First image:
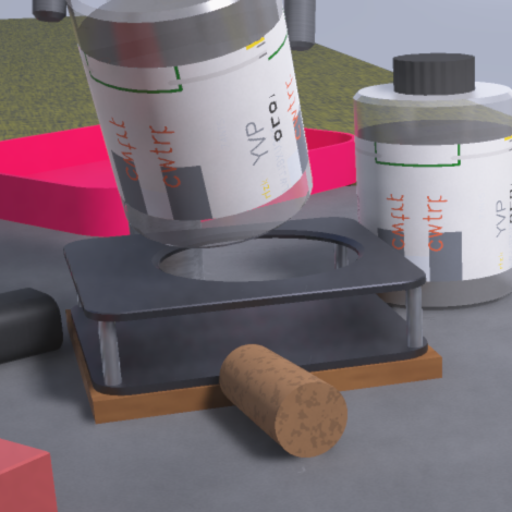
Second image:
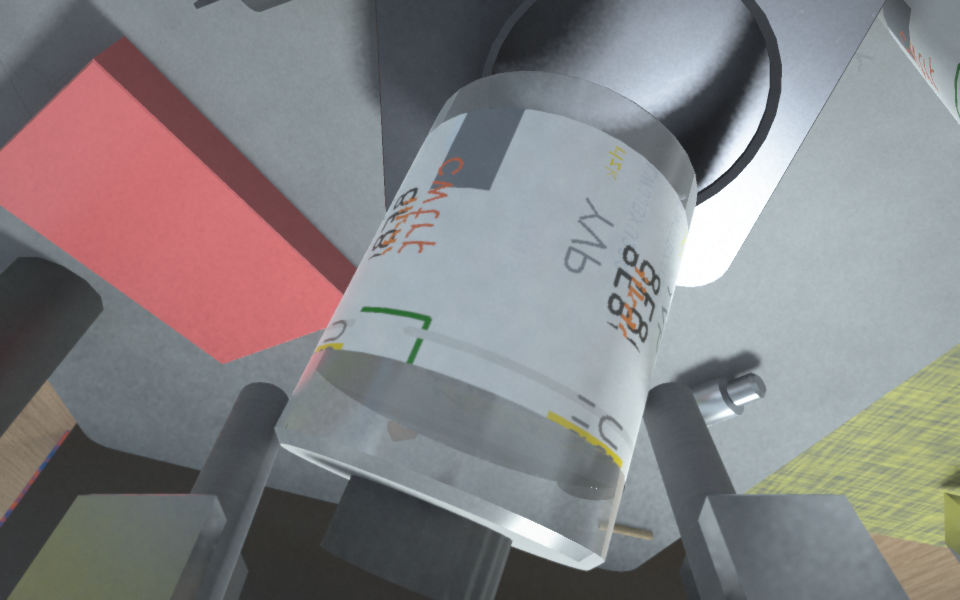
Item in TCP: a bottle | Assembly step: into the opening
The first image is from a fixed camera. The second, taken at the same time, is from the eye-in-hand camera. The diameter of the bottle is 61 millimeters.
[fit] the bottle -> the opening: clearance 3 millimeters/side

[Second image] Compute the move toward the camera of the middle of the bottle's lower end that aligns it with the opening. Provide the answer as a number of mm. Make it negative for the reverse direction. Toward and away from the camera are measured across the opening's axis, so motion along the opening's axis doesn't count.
3.3
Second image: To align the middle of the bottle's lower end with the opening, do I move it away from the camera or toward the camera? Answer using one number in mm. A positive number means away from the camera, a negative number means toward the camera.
-3.3
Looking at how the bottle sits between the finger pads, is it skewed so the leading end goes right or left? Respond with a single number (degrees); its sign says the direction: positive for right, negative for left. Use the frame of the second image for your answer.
20
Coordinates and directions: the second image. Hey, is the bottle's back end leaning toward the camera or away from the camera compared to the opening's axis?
Away
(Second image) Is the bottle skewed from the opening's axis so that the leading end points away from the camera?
No
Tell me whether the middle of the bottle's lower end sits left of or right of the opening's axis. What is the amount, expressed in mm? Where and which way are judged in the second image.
Left, 13.5 mm
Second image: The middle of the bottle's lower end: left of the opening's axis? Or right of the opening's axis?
Left
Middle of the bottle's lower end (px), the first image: [220, 199]
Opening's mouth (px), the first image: [259, 253]
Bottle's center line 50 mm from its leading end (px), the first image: [188, 57]
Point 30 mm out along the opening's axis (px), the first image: [253, 164]
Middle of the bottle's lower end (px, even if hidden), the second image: [560, 174]
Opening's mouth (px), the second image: [621, 114]
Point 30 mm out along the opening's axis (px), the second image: [621, 187]
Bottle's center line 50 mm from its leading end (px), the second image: [484, 369]
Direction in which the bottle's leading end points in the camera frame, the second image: [0.35, -0.85, 0.39]
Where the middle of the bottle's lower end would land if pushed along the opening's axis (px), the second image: [565, 126]
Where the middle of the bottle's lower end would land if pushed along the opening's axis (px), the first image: [225, 261]
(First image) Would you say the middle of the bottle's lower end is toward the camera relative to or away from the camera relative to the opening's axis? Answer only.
Toward
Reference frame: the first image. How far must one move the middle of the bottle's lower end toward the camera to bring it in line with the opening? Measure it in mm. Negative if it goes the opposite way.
-7.9
